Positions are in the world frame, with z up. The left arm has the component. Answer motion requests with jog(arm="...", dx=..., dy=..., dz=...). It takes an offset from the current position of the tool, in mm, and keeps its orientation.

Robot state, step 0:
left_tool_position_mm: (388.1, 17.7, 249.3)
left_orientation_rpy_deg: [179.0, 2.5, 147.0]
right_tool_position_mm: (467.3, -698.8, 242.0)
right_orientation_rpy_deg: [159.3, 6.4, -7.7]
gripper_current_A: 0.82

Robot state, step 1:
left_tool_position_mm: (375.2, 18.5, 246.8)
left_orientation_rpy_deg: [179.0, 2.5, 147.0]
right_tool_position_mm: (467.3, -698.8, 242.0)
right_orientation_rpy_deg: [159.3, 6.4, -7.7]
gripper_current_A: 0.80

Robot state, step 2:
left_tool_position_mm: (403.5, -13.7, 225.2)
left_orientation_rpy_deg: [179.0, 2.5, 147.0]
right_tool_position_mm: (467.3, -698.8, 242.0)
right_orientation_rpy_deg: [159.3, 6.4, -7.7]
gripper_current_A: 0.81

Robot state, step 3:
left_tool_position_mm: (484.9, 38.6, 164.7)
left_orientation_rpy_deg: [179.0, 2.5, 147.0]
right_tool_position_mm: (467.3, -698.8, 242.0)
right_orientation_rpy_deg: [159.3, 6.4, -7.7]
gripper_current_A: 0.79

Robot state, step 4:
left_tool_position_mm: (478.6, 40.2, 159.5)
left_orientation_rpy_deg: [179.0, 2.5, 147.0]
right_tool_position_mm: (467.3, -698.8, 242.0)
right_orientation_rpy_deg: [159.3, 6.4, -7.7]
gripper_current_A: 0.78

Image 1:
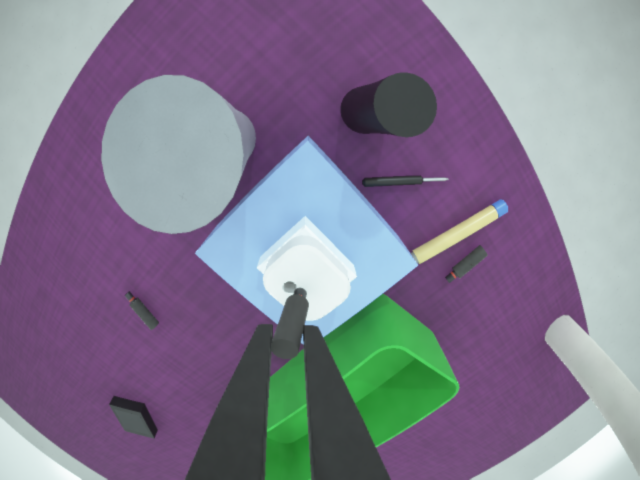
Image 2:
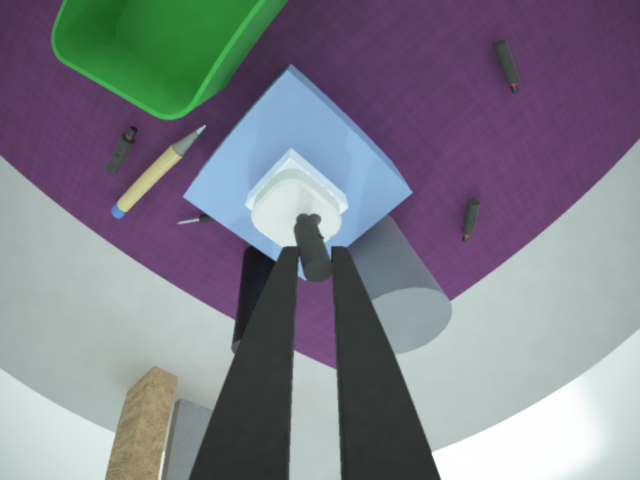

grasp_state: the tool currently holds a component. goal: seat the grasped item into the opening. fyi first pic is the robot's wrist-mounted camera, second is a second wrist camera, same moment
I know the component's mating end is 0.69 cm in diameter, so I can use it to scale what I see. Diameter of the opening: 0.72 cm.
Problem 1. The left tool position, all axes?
(478.6, 40.2, 159.5)
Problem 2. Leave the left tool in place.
jog(arm="left", dx=0.0, dy=0.0, dz=0.0)
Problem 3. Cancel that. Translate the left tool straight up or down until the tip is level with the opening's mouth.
jog(arm="left", dx=0.0, dy=0.0, dz=-1.8)
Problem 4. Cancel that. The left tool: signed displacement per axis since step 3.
(-6.3, 1.6, -5.2)
